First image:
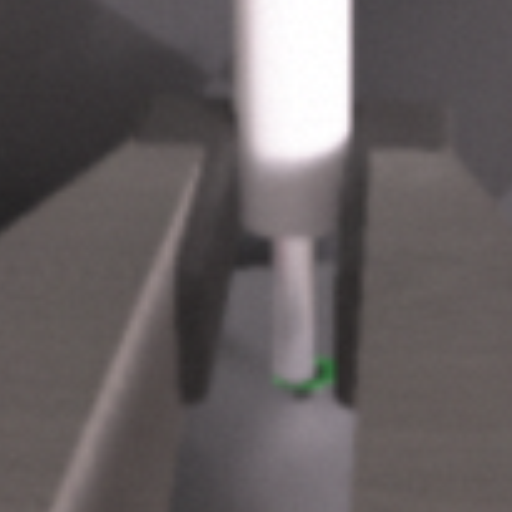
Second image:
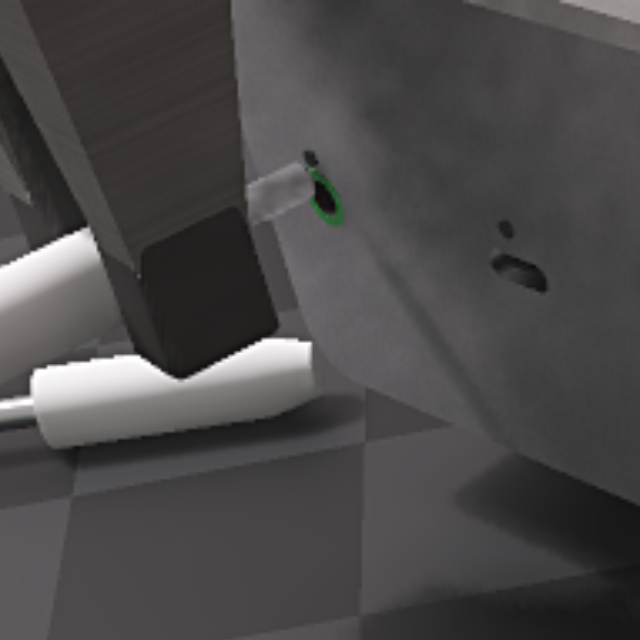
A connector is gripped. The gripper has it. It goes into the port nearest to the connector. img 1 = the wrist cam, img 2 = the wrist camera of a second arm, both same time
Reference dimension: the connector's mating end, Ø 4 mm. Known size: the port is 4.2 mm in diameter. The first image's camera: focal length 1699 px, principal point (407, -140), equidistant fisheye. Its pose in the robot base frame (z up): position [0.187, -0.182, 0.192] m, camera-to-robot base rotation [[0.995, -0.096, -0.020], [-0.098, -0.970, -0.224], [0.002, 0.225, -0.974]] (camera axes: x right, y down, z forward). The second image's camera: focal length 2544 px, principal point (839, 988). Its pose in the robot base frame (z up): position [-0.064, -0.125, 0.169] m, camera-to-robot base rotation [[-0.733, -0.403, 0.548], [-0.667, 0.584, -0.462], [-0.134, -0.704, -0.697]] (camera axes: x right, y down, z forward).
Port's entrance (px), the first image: (306, 372)
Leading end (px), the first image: (294, 376)
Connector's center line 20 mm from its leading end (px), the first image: (292, 197)
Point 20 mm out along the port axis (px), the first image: (281, 197)
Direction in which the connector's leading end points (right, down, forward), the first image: [-0.02, 0.97, 0.23]
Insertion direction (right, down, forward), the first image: [0.10, 0.97, 0.22]
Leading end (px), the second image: (308, 177)
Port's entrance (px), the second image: (323, 198)
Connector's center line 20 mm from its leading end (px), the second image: (152, 253)
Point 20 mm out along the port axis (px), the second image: (182, 280)
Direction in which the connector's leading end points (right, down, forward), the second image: [0.75, -0.53, 0.40]
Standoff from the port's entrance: 1.7 mm
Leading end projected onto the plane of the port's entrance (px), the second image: (319, 171)
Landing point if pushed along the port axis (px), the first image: (296, 390)

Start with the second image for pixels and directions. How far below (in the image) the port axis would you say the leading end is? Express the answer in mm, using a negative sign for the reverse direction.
-2.6

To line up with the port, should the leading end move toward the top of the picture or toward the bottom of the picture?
Down

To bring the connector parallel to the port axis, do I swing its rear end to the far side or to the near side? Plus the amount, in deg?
6° to the near side

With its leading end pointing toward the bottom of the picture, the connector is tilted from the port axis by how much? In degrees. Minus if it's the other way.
+3

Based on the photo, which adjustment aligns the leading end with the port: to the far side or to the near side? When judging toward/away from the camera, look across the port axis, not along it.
Far side
